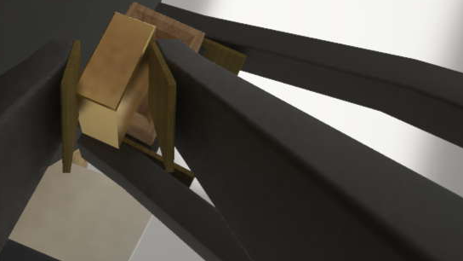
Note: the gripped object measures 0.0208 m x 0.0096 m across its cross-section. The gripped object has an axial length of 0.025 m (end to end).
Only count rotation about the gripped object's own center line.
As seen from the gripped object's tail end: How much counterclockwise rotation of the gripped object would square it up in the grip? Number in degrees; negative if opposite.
25
